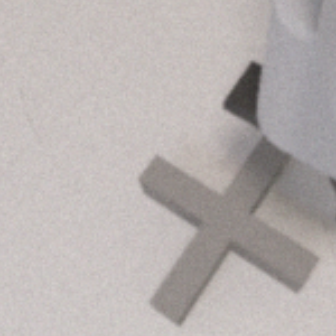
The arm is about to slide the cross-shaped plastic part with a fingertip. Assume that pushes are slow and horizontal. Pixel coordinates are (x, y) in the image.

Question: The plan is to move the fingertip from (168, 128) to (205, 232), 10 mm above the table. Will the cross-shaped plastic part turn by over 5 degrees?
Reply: Yes.
